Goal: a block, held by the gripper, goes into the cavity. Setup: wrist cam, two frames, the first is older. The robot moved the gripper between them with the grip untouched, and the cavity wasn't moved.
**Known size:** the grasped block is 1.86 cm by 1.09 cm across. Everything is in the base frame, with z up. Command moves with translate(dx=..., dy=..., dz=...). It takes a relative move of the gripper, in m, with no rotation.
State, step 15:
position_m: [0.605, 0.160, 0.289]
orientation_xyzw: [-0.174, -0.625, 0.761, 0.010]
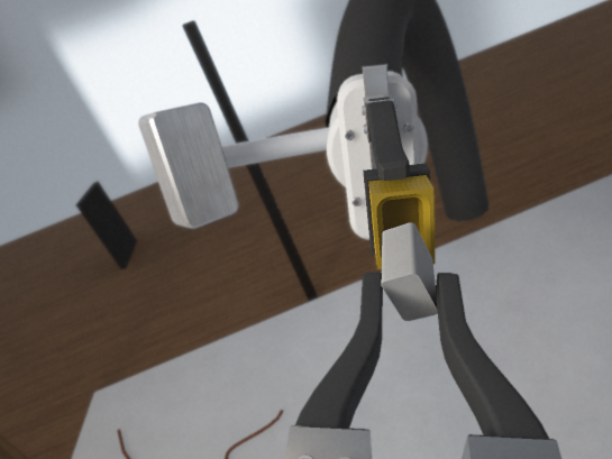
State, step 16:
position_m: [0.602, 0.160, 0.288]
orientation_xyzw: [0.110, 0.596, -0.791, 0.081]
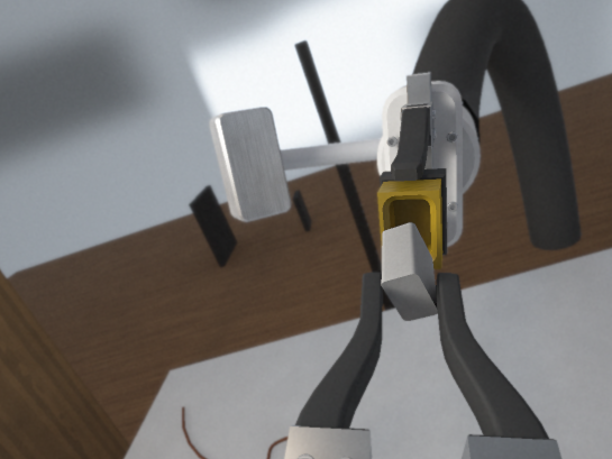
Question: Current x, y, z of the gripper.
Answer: [0.602, 0.160, 0.288]
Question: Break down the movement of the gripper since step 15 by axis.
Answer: [-0.003, 0.000, -0.001]
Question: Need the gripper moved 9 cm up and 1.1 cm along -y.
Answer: translate(dx=0.000, dy=-0.011, dz=0.090)
